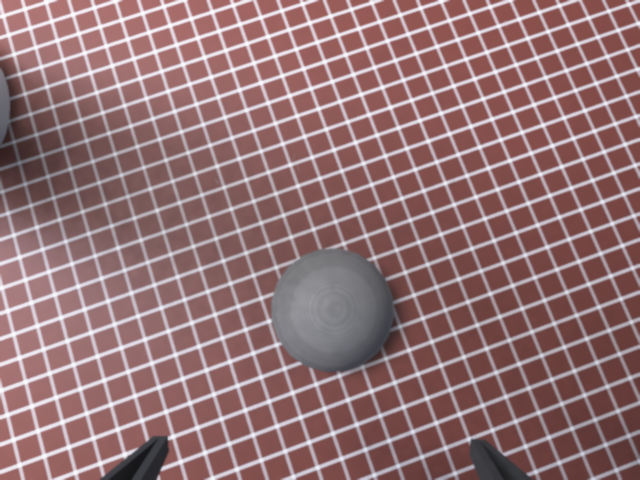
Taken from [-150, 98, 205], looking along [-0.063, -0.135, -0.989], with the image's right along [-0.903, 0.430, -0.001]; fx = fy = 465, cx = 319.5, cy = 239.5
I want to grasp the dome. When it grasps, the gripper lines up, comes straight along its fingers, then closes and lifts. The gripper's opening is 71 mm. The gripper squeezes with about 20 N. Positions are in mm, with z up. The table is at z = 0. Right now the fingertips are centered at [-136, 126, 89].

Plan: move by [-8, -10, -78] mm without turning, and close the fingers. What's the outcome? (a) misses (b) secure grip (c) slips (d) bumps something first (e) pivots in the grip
c

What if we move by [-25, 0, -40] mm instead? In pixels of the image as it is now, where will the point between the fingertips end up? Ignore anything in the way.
[390, 374]

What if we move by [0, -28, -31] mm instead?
[280, 331]

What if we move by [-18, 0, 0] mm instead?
[388, 410]

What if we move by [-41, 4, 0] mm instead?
[479, 384]

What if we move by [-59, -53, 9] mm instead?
[444, 133]

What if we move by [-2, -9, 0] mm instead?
[310, 404]

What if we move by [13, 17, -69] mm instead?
[308, 450]
